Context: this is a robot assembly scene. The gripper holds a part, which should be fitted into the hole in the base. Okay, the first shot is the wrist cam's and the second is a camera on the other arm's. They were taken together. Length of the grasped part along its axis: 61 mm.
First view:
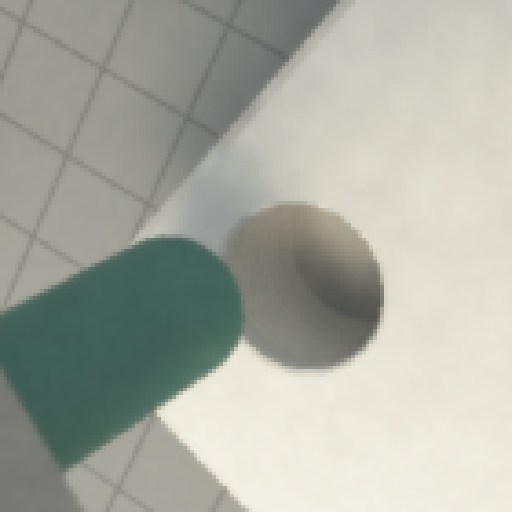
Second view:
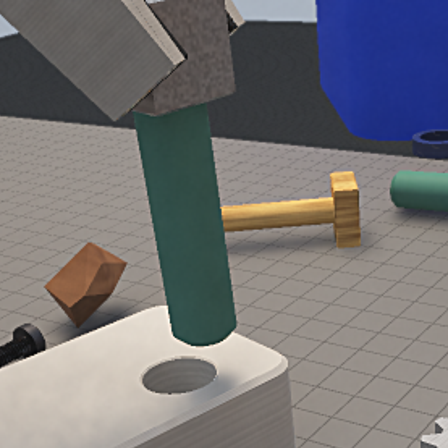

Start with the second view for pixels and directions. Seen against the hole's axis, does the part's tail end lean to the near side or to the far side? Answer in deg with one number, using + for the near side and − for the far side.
1
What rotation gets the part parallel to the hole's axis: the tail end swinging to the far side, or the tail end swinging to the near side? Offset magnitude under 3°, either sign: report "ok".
ok
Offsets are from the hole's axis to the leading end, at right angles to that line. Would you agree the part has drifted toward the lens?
Yes
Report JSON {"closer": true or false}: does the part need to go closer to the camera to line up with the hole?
{"closer": false}
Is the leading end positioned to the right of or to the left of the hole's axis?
Right
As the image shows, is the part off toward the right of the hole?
Yes
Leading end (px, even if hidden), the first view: [183, 302]
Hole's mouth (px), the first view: [297, 289]
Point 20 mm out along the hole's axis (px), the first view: [194, 357]
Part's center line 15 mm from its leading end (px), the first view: [99, 351]
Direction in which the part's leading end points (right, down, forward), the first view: [0.58, -0.28, 0.76]
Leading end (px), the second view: [205, 335]
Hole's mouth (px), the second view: [179, 374]
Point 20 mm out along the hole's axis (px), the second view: [164, 280]
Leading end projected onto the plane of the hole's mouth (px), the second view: [211, 375]
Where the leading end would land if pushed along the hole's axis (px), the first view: [227, 275]
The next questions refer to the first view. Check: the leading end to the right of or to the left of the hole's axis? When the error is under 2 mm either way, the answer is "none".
Left
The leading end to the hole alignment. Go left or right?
Right
